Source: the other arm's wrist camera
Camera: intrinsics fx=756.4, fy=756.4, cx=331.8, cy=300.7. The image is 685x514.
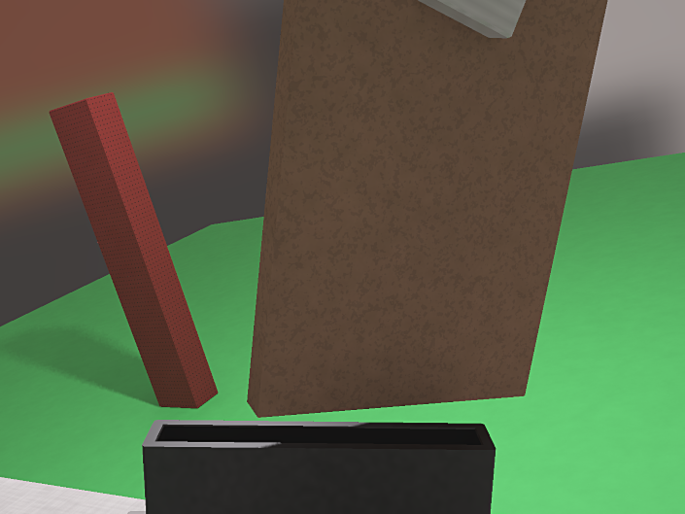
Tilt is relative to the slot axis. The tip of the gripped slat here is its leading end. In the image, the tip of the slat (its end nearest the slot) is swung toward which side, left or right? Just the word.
left
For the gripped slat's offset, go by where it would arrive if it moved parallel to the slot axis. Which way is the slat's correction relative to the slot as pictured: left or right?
Left
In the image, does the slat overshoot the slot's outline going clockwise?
No.
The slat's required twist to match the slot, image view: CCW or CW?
CW
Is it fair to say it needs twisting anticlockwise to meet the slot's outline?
No
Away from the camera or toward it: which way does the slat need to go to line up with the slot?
toward
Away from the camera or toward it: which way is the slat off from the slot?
away
